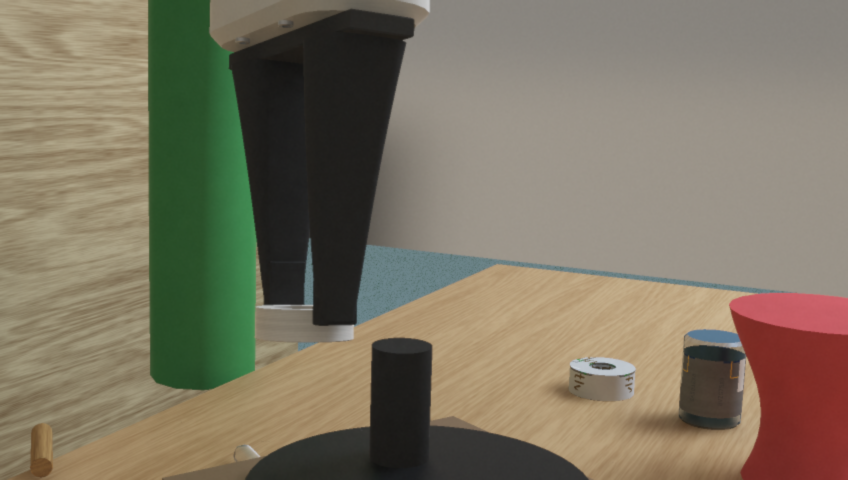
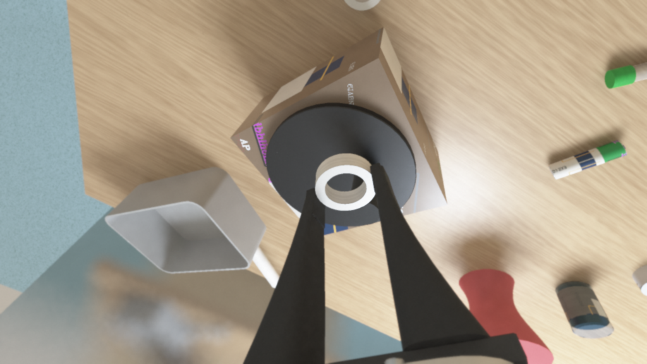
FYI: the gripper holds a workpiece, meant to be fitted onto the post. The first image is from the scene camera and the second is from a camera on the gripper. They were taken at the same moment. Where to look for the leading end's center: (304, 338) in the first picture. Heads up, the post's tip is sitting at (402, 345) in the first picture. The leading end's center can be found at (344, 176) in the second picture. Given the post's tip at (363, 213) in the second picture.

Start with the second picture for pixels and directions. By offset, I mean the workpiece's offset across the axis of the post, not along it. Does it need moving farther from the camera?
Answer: Yes.
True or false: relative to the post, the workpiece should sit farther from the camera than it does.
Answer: True
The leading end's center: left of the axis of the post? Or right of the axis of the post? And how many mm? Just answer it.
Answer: Left, 14.6 mm
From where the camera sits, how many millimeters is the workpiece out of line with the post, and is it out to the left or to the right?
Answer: 14.6 mm, to the left
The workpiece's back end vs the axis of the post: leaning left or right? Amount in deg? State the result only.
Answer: Right, 10°
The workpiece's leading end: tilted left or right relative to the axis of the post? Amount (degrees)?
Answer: Left, 10°
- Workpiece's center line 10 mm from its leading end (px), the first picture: (304, 308)
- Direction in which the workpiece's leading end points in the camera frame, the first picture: [-0.02, 1.00, -0.01]
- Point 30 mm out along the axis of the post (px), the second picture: (358, 252)
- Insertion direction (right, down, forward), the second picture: [0.20, -0.64, 0.74]
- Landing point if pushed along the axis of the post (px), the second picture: (346, 171)
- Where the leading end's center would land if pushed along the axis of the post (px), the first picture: (304, 354)
